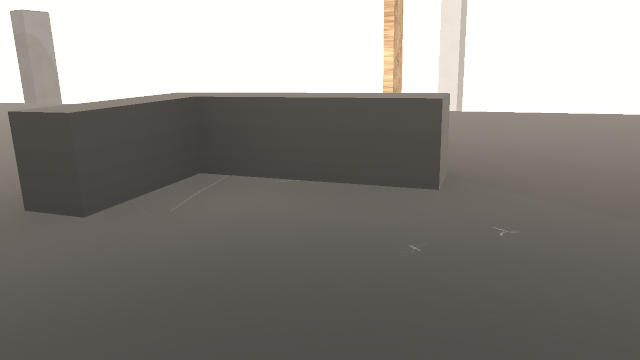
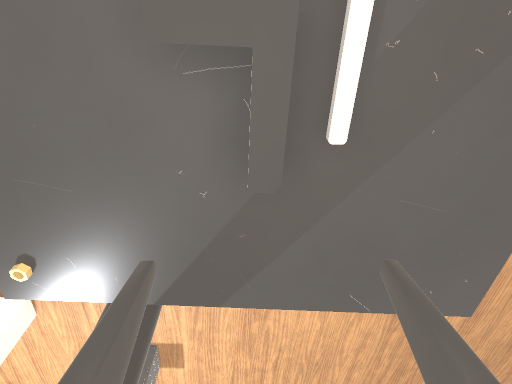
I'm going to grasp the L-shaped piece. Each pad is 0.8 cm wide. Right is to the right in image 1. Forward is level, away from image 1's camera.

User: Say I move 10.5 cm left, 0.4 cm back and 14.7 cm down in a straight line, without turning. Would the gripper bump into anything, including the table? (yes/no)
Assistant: yes
